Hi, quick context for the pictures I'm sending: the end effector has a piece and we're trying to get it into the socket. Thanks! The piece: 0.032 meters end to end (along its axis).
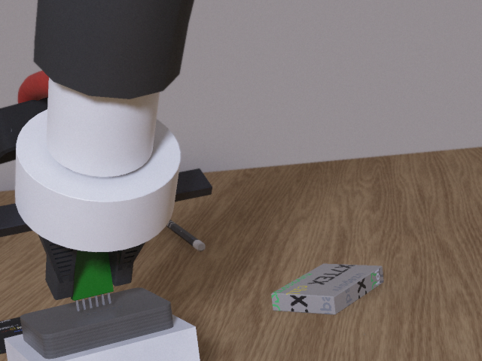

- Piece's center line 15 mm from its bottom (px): (90,279)
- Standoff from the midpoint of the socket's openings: 2.4 mm
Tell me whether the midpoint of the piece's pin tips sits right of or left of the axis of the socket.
Left
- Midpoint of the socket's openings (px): (104,310)
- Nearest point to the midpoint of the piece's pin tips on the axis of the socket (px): (103,305)
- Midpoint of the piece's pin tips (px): (94,307)
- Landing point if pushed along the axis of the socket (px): (94,311)
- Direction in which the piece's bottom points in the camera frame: [0.12, 0.98, 0.16]
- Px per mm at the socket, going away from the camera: 0.5
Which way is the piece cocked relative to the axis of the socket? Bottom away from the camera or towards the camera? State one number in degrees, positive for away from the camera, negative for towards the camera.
-1
